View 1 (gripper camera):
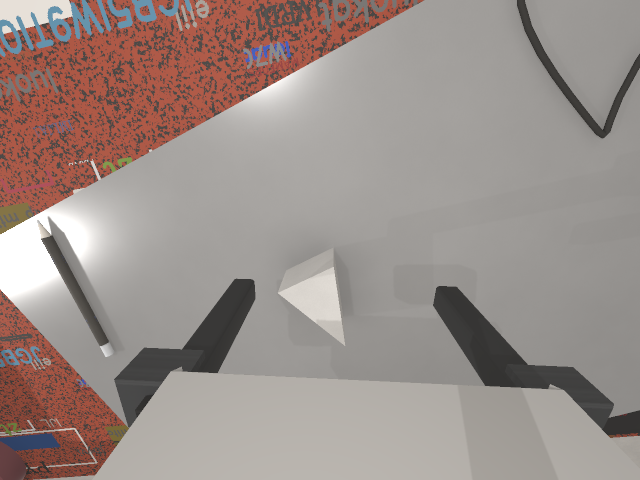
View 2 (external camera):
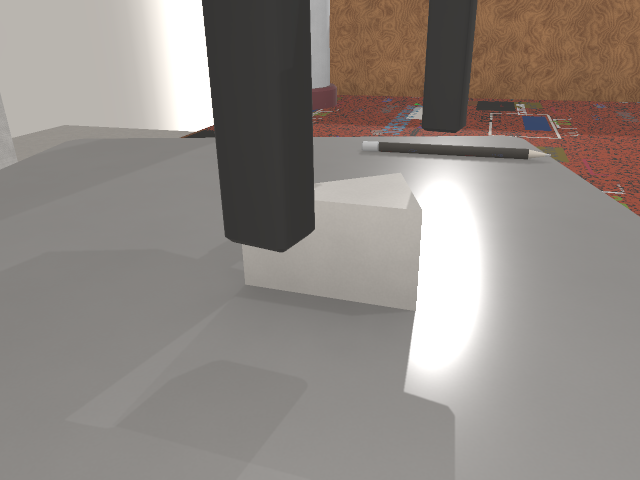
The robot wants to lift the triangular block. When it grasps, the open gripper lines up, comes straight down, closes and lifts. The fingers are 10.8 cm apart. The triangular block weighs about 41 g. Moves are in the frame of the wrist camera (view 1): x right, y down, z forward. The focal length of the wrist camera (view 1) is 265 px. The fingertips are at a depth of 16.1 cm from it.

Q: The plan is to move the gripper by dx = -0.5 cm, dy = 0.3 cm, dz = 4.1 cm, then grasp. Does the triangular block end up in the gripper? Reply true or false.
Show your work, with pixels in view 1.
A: Open fingertips: (262, 283) and (404, 288)
Their height above the table: 1.2 cm
Way in: clear.
The fingers overlap it by 2.4 cm from their tips.
Width at the pads: 3.7 cm
Once gripped, the pads press on it about 20° from head-on.
Weight: about 41 g
Center of mass: (320, 290), 0.6 cm horizontally from the middle of where it's gripped
The pads can hold that.
Answer: true

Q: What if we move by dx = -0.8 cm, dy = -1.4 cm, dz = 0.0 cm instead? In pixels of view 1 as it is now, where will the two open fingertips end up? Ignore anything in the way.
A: (242, 266) and (420, 272)

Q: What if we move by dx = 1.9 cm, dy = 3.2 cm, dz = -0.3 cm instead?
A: (286, 342) and (468, 350)

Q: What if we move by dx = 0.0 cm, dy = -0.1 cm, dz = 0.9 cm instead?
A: (259, 284) and (427, 290)

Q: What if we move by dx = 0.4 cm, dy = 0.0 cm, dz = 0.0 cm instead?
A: (261, 289) and (439, 295)
